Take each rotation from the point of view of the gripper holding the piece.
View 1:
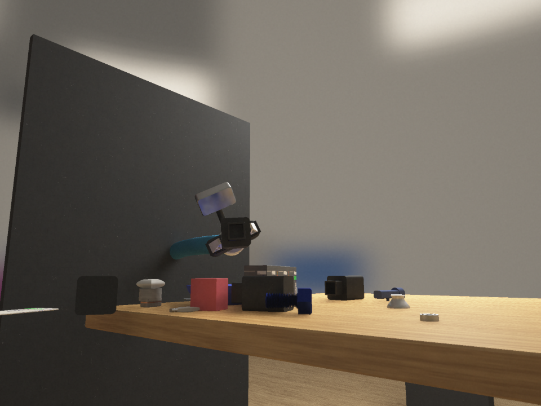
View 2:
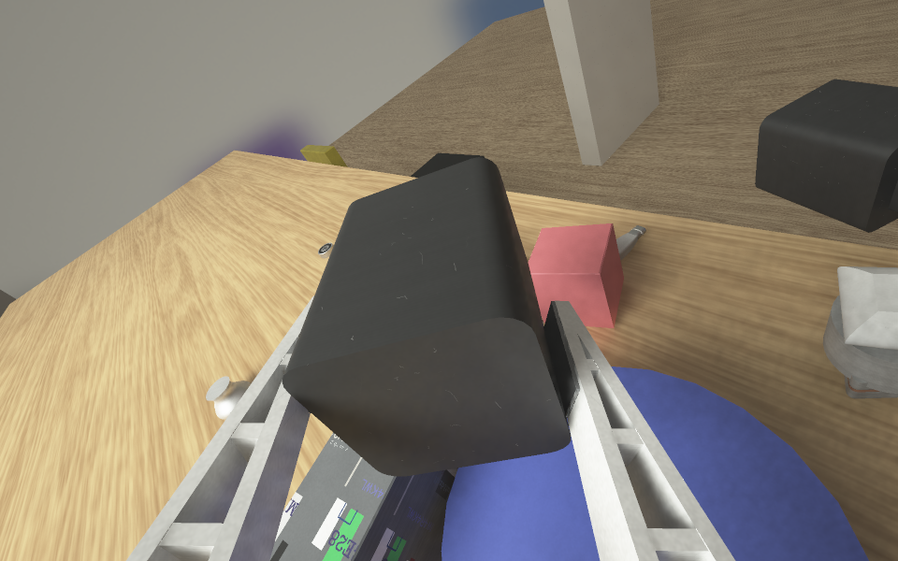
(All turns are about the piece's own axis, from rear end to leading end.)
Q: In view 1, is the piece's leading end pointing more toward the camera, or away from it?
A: Toward

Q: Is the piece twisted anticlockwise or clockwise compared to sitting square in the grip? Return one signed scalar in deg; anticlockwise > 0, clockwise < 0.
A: +22

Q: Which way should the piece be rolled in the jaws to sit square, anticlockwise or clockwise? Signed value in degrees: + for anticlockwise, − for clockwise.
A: -22
